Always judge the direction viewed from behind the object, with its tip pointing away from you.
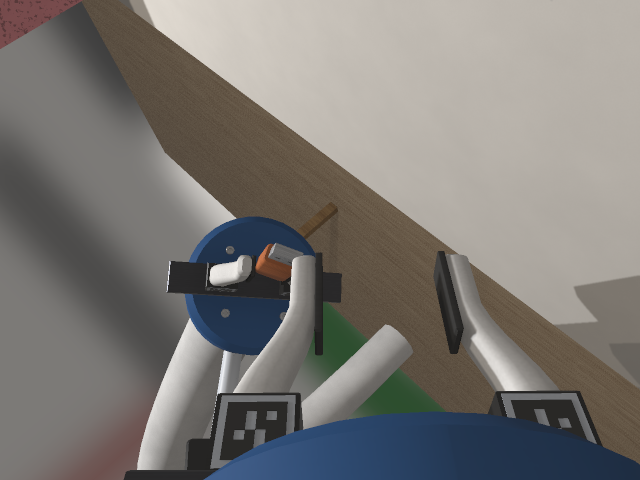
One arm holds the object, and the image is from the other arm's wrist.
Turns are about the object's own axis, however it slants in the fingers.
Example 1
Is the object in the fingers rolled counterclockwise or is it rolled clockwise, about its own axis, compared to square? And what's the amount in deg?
16.0 deg counterclockwise
